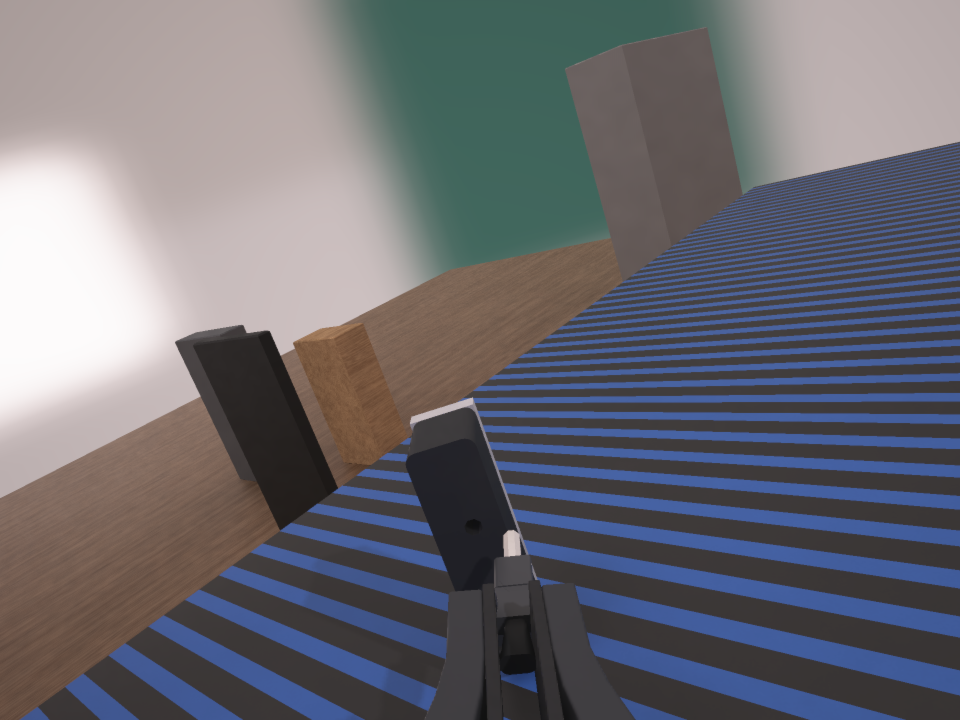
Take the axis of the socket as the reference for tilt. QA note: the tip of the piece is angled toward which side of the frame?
Right
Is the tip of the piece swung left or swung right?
It's swung right.
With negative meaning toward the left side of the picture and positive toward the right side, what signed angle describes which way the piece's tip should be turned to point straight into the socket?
-2°
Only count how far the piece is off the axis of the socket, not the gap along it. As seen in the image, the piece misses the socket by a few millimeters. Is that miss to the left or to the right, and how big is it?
To the right, 9.1 mm
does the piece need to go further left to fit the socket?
yes
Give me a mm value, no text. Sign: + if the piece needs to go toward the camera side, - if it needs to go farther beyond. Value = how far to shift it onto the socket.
-2.4
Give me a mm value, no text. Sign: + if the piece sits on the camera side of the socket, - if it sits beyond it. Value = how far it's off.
2.4
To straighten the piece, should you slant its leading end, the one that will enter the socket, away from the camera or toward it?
toward
